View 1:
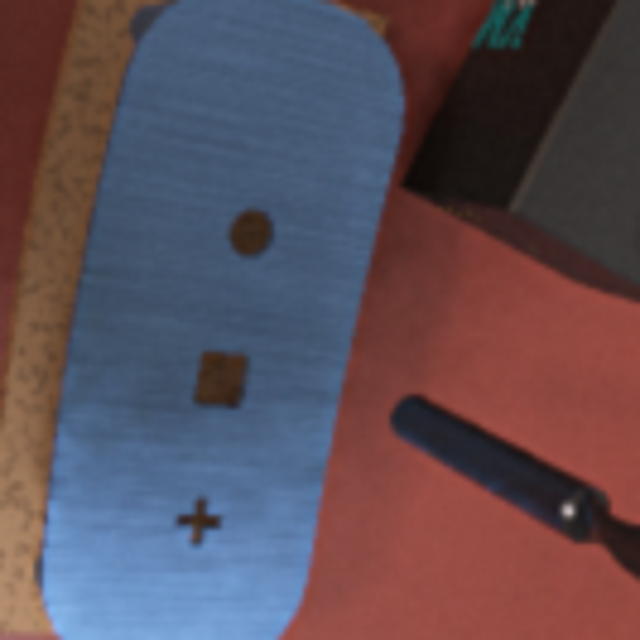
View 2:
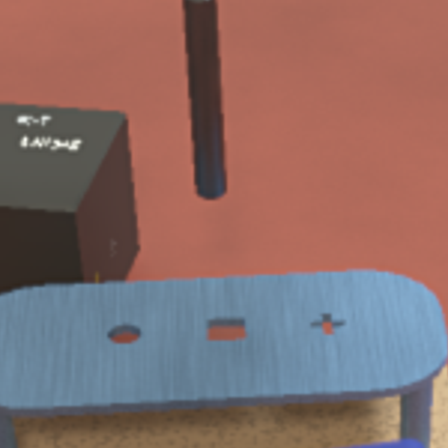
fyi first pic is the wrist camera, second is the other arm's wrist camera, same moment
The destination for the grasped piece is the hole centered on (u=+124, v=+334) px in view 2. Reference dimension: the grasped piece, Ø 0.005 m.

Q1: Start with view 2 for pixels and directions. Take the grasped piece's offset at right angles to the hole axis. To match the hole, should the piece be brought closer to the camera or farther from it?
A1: Closer
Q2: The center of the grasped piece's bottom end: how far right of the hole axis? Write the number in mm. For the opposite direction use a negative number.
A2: 15.3
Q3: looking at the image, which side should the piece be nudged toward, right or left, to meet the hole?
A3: left
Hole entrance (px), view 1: (252, 233)
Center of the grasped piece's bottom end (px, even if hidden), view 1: (409, 416)
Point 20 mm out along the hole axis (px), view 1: (322, 260)
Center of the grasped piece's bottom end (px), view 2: (211, 193)
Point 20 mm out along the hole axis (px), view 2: (112, 222)
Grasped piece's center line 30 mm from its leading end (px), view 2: (200, 11)
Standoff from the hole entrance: 14.7 mm
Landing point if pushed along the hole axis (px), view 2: (216, 273)
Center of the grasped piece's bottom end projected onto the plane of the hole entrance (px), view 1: (352, 383)
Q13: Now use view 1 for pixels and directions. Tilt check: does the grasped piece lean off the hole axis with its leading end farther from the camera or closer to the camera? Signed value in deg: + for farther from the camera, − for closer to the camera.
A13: 0
